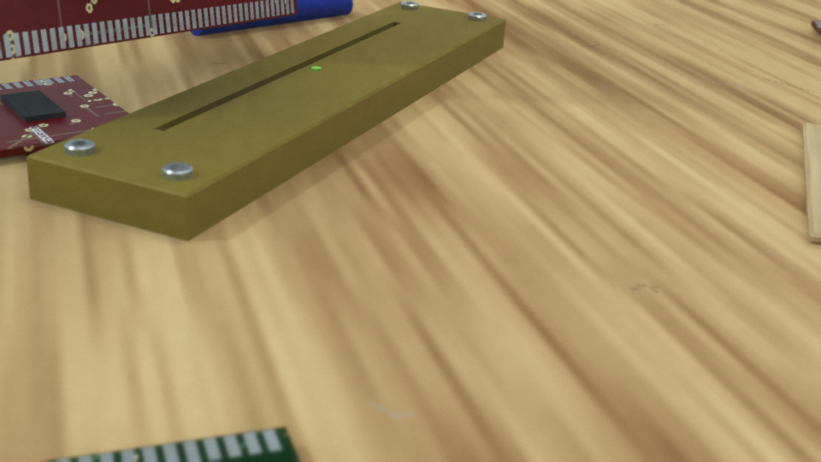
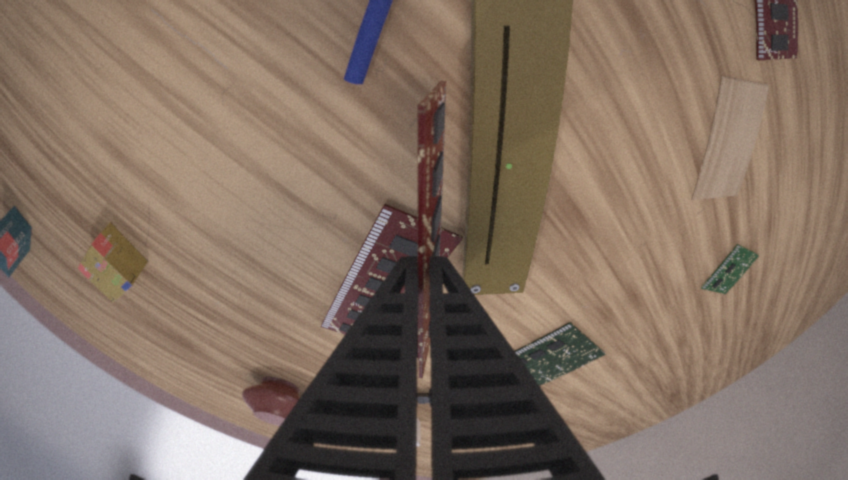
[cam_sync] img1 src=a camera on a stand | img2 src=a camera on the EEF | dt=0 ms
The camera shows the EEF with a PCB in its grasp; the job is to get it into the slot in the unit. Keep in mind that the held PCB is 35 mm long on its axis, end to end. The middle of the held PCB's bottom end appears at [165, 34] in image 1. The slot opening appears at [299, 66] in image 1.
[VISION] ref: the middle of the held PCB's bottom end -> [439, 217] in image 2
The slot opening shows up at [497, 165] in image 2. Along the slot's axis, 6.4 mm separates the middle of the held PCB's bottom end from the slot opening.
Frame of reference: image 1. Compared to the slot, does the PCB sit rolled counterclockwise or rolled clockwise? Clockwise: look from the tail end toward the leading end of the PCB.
clockwise
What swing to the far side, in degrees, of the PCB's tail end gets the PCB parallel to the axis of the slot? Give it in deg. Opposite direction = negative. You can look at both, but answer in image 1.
-10
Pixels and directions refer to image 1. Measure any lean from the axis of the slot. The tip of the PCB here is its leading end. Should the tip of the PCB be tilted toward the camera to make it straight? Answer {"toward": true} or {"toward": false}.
{"toward": false}
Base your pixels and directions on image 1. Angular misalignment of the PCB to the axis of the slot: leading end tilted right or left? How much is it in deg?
right, 5 deg
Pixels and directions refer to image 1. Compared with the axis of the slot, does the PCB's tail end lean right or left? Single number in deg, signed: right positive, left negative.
-5
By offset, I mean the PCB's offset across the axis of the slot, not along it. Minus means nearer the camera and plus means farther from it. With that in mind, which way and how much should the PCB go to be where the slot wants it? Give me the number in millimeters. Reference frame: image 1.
+2.8 mm
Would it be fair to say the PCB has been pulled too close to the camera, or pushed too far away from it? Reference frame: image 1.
pulled
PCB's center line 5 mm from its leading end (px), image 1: [162, 7]
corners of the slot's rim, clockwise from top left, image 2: [503, 31], [509, 32], [489, 260], [485, 260]
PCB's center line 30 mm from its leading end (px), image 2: [423, 274]
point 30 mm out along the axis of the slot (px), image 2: [517, 219]
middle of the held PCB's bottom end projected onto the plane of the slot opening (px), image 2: [438, 206]
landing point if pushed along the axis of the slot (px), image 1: [166, 67]
